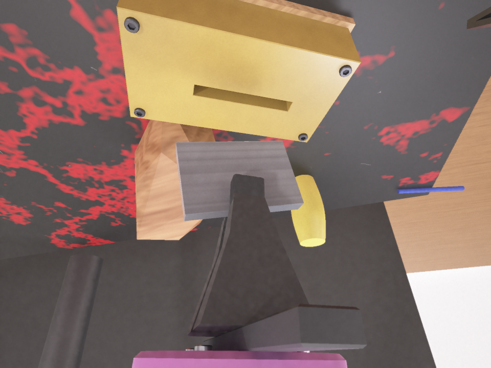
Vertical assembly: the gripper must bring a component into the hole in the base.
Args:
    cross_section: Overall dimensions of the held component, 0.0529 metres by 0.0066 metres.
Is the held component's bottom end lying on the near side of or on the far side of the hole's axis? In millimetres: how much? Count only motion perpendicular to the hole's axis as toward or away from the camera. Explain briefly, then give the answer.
Leading end at [231, 145], hole at [243, 99]
Gap along the axis ≈ 29.8 mm
Pushed straight in, it lands at [230, 102]
Its miss has a component of 3.1 px to the far side
Scale that way ≈ 1.42 px/mm
Offset = 3.1 / 1.42 = 2.2 mm
Final answer: Far side, 2.2 mm

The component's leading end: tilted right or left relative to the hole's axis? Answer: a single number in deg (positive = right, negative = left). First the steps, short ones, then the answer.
Leading end at [231, 145]
10 mm back along its center line: [235, 162]
If it were straight, that would be at [231, 161]
The difference has a component of 3.9 px right
At about 2.12 px/mm, that's 3.9 / 2.12 = 1.8 mm
Its tail end leans asin(1.8 / 10) = 10° that way, so its leading end points left
Final answer: -10

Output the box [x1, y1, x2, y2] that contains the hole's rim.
[193, 84, 292, 111]

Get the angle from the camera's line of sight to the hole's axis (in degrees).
42°

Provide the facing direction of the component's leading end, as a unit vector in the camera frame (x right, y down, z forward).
[-0.21, -0.86, 0.46]

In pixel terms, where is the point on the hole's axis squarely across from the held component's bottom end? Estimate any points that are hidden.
[245, 142]
